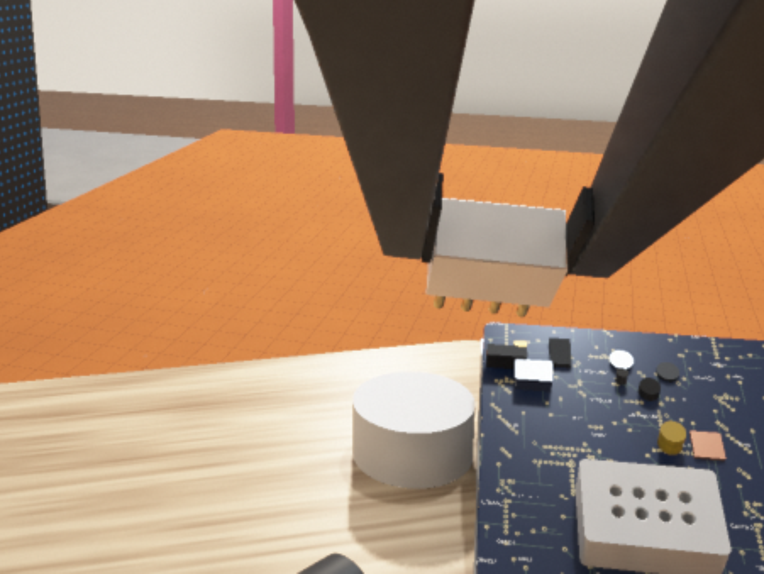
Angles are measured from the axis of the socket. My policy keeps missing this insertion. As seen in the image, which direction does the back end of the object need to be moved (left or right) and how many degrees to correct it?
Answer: Left, 10 degrees

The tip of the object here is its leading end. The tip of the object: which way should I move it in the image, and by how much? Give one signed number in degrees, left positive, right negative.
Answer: -10°

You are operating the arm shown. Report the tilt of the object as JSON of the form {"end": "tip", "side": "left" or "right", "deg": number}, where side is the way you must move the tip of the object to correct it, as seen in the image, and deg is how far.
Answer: {"end": "tip", "side": "right", "deg": 10}

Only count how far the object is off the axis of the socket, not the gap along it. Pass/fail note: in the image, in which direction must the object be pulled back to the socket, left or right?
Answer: Right

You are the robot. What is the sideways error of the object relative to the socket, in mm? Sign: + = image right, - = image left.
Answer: -39 mm

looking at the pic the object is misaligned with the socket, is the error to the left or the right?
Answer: to the left

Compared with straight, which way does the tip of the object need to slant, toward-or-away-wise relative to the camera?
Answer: Toward the camera

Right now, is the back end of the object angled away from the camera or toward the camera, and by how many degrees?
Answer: Toward the camera, 17 degrees

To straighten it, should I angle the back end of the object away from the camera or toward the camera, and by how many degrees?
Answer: Away from the camera, 17 degrees
